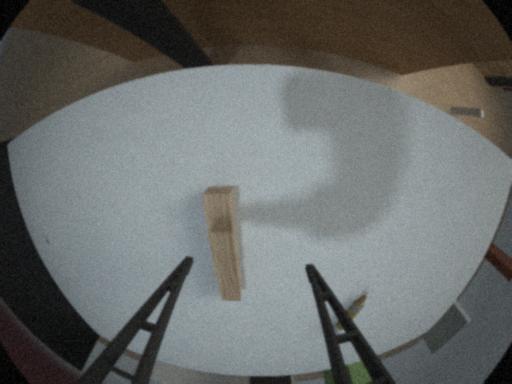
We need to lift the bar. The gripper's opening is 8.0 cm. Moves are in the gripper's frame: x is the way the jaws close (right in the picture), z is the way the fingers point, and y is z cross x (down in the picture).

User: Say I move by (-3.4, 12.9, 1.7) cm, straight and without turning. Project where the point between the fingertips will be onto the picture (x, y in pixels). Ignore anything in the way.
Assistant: (218, 325)

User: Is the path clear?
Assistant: Yes.

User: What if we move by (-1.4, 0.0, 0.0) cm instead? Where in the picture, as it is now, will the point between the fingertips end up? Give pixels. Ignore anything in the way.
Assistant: (229, 263)

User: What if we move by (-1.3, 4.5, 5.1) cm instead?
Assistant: (237, 262)

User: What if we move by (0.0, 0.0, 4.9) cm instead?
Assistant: (251, 228)

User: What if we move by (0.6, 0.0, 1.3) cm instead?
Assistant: (258, 254)

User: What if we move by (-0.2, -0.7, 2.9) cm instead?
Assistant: (248, 234)

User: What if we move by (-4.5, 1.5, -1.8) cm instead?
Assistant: (182, 290)

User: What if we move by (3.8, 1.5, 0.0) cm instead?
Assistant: (298, 279)
